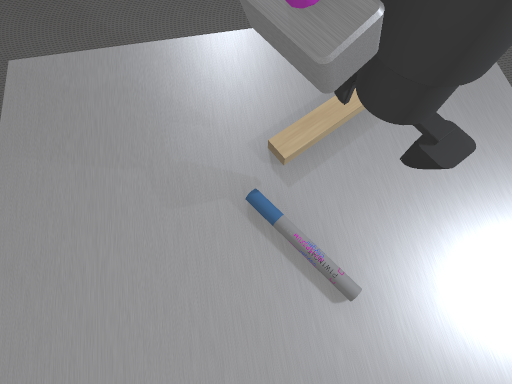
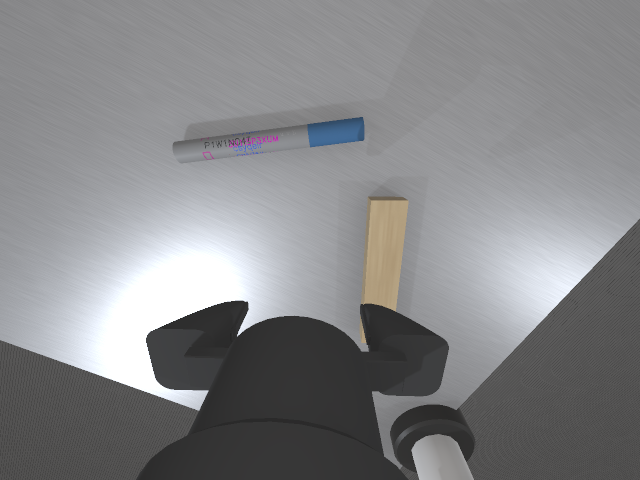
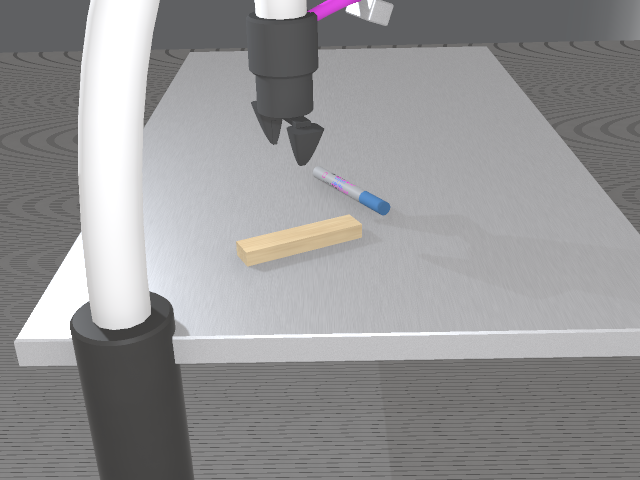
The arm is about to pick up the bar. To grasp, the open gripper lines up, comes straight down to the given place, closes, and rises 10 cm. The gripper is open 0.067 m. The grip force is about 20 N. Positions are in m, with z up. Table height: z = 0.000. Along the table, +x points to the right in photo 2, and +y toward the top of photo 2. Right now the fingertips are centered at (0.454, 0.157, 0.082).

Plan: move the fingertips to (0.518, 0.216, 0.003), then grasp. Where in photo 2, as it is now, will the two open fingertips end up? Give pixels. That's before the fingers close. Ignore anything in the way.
(347, 186) and (430, 188)

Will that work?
No.
